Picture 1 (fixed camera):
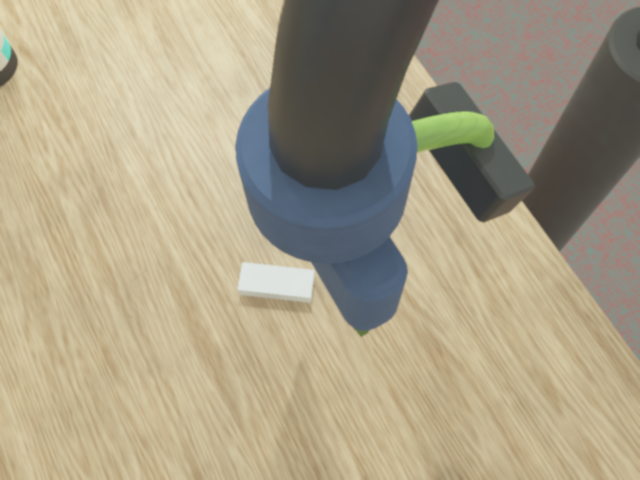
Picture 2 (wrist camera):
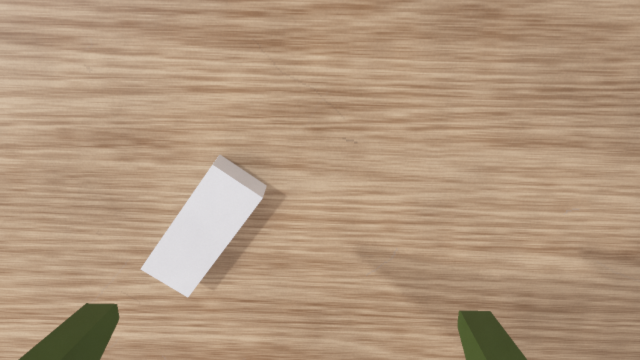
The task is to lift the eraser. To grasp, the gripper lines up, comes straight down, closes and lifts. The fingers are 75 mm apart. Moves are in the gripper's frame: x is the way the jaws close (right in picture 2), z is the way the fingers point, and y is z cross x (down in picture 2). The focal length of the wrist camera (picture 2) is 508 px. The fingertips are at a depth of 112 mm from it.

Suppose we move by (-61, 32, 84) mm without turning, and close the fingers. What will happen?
It's held firmly, and lifts cleanly.

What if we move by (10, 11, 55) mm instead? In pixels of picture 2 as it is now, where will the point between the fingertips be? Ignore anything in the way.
(332, 238)

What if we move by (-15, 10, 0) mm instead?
(224, 349)

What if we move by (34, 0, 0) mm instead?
(442, 316)

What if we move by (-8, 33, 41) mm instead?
(275, 320)
